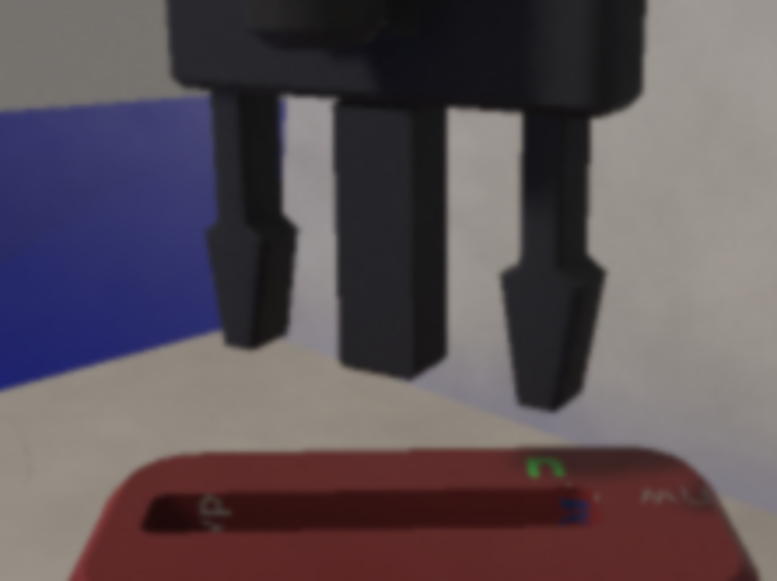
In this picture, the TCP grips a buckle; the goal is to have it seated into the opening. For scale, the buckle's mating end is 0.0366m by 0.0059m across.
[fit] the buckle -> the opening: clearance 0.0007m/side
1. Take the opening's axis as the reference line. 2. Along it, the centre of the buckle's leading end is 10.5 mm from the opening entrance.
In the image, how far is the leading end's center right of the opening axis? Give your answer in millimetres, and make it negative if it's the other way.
2.2

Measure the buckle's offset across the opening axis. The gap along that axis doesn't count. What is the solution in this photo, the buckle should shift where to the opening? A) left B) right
A

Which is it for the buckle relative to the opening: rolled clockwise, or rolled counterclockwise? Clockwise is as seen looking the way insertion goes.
Clockwise

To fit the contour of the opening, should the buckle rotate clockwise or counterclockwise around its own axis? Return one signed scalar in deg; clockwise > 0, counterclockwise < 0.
-31

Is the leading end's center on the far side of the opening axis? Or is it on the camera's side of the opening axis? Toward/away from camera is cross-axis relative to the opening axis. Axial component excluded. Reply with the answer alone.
Far side
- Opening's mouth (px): (371, 509)
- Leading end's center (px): (393, 366)
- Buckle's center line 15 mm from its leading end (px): (391, 194)
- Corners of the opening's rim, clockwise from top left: (153, 493), (591, 486), (605, 526), (137, 533)
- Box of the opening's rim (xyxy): [137, 486, 605, 533]
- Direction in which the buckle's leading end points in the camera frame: [0.01, 0.96, 0.29]
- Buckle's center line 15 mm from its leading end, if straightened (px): (389, 195)
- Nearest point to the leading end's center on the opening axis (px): (368, 392)
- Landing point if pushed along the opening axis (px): (395, 478)
